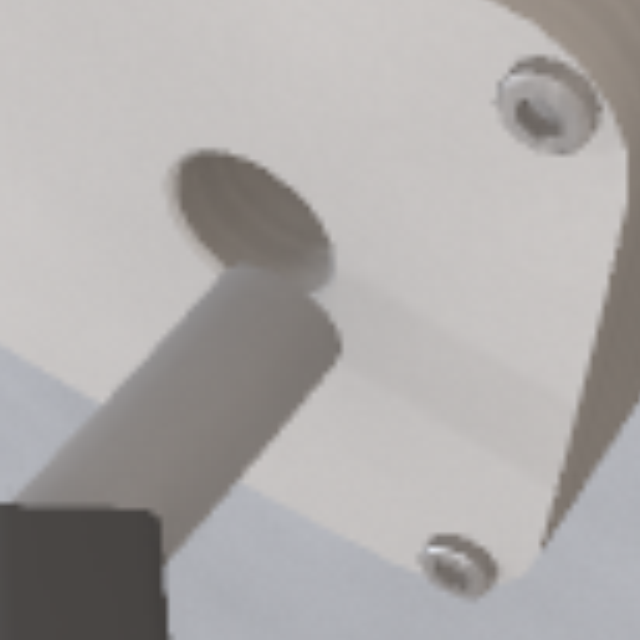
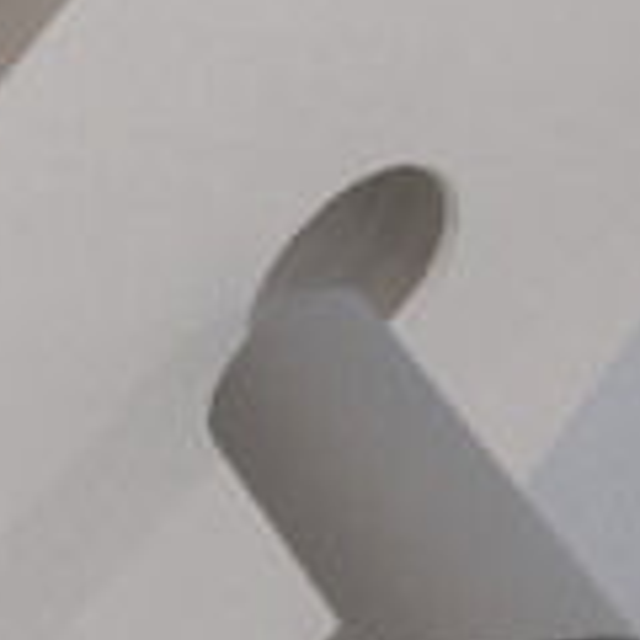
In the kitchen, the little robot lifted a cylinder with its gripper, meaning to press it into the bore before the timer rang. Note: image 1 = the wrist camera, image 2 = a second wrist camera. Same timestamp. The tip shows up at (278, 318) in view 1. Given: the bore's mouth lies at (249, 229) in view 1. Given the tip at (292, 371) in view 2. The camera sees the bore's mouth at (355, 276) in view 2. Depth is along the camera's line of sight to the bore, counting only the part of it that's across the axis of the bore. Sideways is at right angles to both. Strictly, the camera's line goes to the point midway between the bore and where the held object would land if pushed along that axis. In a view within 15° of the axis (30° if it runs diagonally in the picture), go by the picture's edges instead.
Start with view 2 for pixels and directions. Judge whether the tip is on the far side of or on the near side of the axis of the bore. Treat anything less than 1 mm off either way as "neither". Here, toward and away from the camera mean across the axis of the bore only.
Near side
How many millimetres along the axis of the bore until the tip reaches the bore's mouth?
3 mm
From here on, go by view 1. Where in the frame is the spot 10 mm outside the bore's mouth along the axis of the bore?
(161, 323)
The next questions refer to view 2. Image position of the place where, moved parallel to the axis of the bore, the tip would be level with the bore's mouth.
(263, 333)
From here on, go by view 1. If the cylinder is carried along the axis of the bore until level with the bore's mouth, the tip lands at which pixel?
(302, 291)
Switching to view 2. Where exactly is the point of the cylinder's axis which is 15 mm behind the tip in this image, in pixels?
(459, 593)
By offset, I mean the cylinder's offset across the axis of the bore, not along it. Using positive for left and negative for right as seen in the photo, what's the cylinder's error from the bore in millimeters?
+5 mm
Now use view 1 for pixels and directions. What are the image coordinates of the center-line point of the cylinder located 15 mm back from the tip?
(145, 470)
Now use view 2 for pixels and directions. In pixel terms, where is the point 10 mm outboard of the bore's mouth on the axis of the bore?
(464, 407)
